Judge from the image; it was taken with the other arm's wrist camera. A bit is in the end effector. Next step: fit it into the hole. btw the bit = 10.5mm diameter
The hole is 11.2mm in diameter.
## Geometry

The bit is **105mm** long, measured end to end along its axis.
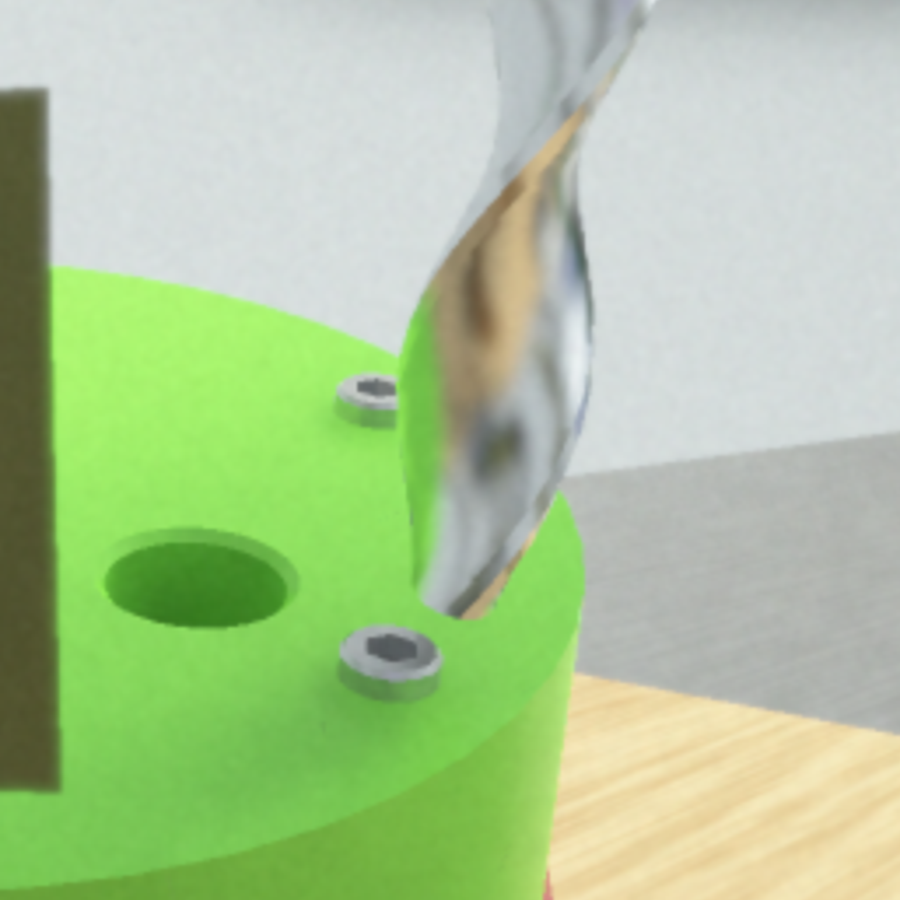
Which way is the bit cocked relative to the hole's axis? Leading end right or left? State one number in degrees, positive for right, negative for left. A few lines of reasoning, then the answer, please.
Leading end at [452, 590]
30 mm back along its center line: [554, 58]
If it were straight, that would be at [509, 73]
The difference has a component of 51.8 px right
At about 19.4 px/mm, that's 51.8 / 19.4 = 2.7 mm
Its rear end leans asin(2.7 / 30) = 5° that way, so its leading end points left
Final answer: -5
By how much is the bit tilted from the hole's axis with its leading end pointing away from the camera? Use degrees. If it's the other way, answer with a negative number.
-12
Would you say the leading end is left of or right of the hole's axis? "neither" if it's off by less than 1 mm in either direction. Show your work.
Leading end at [452, 590], hole at [196, 575]
Gap along the axis ≈ 5.3 mm
Pushed straight in, it lands at [443, 671]
Its miss has a component of 254.6 px right
Scale that way ≈ 17.13 px/mm
Offset = 254.6 / 17.13 = 14.9 mm
Final answer: right
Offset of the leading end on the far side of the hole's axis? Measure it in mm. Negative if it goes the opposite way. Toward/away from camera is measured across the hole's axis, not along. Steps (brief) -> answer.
Leading end at [452, 590], hole at [196, 575]
Gap along the axis ≈ 5.3 mm
Pushed straight in, it lands at [443, 671]
Its miss has a component of 71.7 px closer to the camera
Scale that way ≈ 8.5 px/mm
Offset = 71.7 / 8.5 = 8.4 mm
Final answer: -8.4
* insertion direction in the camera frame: [-0.04, 0.92, 0.39]
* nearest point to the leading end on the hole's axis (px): [200, 498]
